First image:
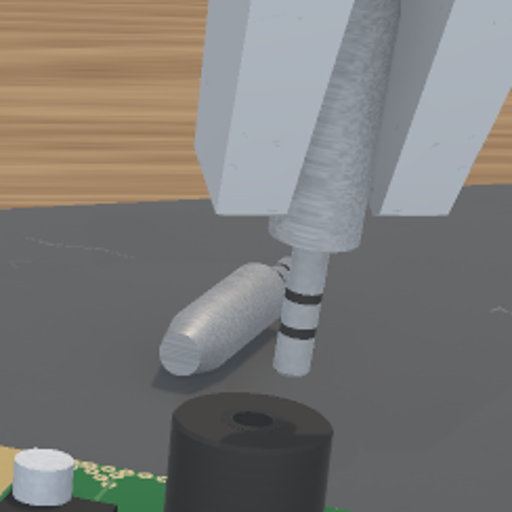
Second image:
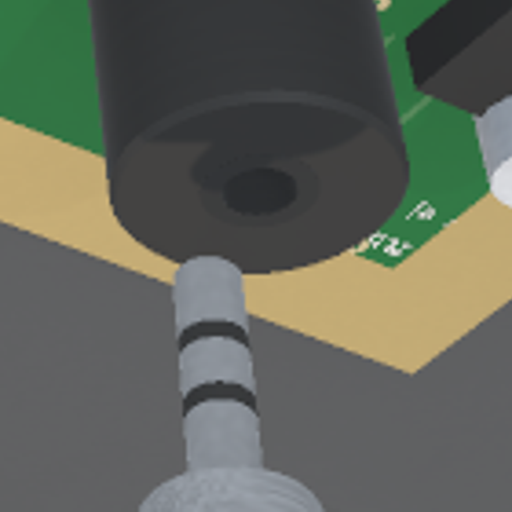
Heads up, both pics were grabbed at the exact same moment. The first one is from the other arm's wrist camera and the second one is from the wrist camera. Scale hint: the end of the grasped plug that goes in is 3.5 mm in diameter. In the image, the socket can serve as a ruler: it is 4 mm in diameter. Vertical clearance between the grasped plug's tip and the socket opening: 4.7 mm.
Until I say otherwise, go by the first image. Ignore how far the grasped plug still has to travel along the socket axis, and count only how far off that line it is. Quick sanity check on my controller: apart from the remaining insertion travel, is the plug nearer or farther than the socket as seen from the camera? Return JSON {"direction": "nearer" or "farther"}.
{"direction": "farther"}
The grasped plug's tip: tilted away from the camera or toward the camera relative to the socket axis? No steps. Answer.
Away
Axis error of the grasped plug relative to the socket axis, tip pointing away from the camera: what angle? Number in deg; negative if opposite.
2
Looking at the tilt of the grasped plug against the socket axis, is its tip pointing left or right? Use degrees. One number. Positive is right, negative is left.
-3
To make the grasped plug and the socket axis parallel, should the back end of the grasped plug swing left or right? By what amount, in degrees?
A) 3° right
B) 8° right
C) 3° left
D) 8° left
C
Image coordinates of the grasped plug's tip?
(290, 373)
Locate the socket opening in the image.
(252, 419)
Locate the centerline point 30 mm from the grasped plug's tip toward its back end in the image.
(342, 70)
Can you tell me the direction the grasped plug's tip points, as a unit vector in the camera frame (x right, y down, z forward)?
[-0.14, 0.89, 0.43]
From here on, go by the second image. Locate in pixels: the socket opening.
(259, 191)
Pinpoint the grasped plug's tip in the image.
(206, 270)
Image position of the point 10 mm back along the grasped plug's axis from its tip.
(223, 445)
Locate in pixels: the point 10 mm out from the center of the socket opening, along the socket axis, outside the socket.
(287, 362)
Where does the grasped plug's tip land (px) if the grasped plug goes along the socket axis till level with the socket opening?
(196, 192)
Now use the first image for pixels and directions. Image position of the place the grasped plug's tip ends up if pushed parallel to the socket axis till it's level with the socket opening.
(285, 418)
